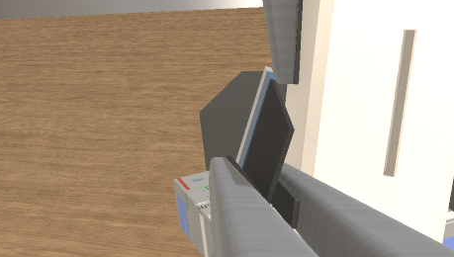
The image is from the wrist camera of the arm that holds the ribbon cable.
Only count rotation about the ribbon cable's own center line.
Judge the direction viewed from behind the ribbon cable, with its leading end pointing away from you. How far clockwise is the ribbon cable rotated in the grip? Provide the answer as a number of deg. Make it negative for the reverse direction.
10

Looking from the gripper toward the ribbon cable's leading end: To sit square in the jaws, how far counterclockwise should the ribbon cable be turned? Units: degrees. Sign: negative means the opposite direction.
10

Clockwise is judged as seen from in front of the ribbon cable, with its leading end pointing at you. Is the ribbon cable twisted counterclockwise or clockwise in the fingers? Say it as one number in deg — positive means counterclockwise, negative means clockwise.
10
